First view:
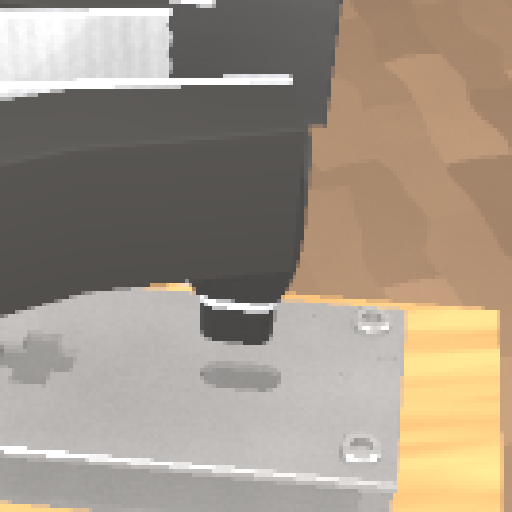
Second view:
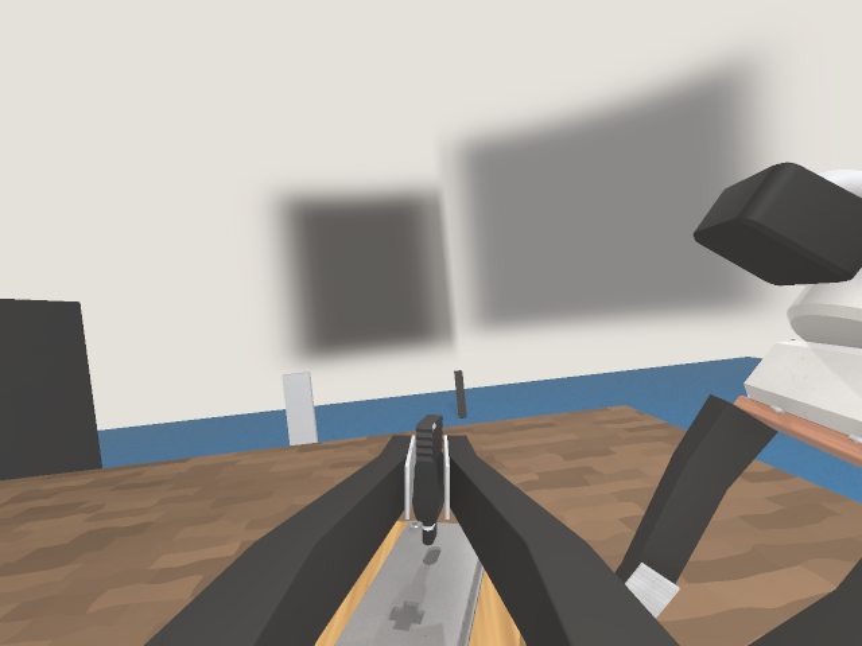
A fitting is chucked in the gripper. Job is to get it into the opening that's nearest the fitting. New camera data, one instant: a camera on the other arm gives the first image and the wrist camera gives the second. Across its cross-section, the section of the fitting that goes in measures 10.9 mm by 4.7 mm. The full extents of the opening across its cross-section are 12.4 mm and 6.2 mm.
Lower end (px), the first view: [236, 332]
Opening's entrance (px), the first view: [241, 375]
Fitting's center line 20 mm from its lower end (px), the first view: [243, 217]
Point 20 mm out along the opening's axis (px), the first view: [240, 261]
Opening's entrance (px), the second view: [432, 555]
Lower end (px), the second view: [429, 538]
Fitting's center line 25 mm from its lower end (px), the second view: [429, 480]
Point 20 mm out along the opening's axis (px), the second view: [427, 510]
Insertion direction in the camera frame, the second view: [0.10, 0.99, 0.04]
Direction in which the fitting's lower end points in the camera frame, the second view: [0.00, 1.00, 0.00]
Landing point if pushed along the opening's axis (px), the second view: [431, 556]
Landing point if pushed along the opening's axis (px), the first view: [236, 375]

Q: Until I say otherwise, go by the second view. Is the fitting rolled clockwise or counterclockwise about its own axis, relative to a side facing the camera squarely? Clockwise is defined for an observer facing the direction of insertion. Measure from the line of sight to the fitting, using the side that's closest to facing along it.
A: Clockwise

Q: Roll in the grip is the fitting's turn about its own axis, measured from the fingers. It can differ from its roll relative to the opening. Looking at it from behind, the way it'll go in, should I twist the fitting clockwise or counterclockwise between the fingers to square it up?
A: counterclockwise

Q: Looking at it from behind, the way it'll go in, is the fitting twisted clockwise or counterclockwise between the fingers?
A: clockwise

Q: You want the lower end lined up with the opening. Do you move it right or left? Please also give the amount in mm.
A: 0.3 mm right

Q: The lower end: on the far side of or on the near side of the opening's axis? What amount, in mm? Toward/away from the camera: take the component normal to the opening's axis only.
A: 0.7 mm to the near side

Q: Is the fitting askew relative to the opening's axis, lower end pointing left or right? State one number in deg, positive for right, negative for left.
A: -6

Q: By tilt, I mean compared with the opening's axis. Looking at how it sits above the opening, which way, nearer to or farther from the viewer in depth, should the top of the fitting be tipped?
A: Toward the viewer

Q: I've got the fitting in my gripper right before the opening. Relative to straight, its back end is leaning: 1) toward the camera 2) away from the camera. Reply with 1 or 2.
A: 2
